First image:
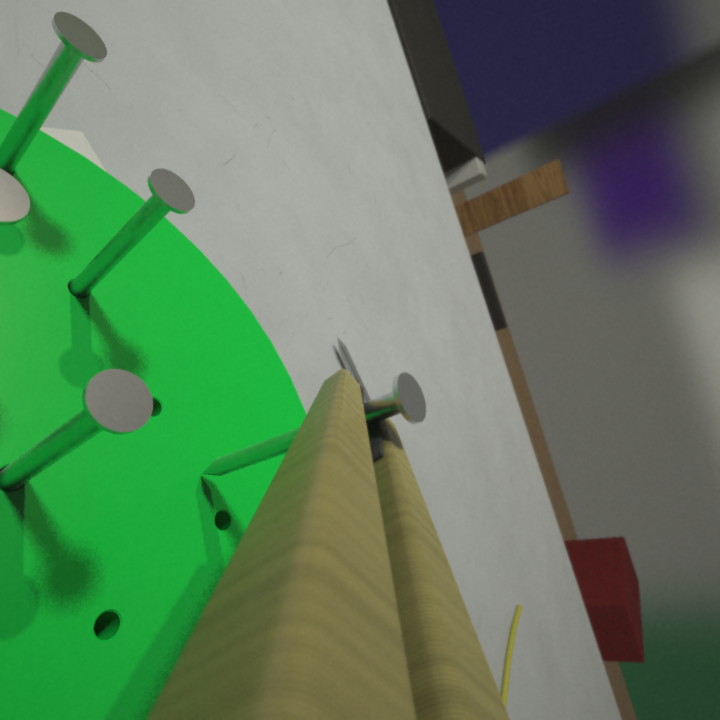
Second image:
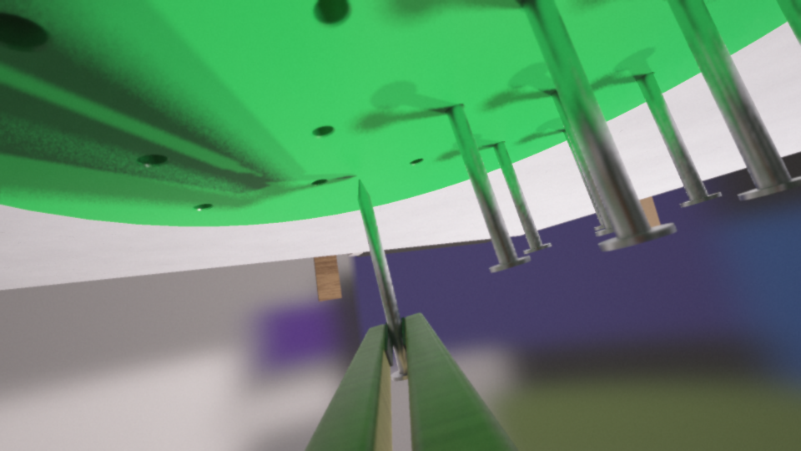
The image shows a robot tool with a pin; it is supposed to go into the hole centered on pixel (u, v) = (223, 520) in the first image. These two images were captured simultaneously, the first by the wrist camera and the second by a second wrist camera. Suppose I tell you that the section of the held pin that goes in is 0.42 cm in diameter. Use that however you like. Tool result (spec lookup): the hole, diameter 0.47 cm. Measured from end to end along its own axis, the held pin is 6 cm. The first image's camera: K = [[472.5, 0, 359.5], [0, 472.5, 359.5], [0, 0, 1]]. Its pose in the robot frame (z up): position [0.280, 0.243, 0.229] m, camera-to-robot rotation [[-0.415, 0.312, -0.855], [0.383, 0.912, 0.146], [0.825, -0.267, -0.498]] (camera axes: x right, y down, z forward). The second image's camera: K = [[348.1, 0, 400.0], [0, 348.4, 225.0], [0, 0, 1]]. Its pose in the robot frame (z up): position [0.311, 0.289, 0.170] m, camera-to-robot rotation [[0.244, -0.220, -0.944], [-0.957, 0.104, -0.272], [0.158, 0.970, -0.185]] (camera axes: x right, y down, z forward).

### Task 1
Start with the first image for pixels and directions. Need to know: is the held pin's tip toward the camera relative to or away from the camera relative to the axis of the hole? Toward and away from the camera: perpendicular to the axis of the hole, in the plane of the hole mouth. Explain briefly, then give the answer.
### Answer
The first image: leading end at (203, 473), hole at (223, 520)
The second image: leading end at (359, 179), hole at (319, 182)
Let g be the gap along the axis, d the offset away from the first image's camera, and s the offset downward in the first image
s ≈ -12.4 mm
In the first image it looks -1.5 mm out along the axis: 0.61 g + 0.79 d + 0.06 s = -1.5
In the second image it looks 2.1 mm out along the axis: 0.95 g + 0.3 d - 0.11 s = 2.1
Solving: g = 1.4 mm, d = -2.1 mm
So: toward

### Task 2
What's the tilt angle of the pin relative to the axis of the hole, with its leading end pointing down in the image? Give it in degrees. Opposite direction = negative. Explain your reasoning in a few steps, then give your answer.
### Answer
Leading end at (203, 473)
50 mm back along its center line: (365, 413)
If it were straight, that would be at (359, 399)
The difference has a component of 15.3 px down in the image
At about 5.31 px/mm, that's 15.3 / 5.31 = 2.9 mm
Its rear end leans asin(2.9 / 50) = 3° that way, so its leading end points up in the image
So: -3
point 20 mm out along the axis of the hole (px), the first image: (278, 500)
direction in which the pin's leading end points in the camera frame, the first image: [-0.78, 0.35, 0.52]
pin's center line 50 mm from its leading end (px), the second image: (398, 338)
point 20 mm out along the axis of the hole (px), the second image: (337, 245)
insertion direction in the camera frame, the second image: [-0.30, -0.94, 0.14]
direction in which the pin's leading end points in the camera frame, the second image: [-0.25, -0.95, 0.17]
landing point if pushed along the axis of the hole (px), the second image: (358, 175)
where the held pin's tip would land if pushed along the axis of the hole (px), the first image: (200, 474)

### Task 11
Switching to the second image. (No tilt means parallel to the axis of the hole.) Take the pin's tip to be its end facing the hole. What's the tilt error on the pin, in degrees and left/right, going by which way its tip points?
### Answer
3° right

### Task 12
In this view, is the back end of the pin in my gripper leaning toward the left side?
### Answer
Yes
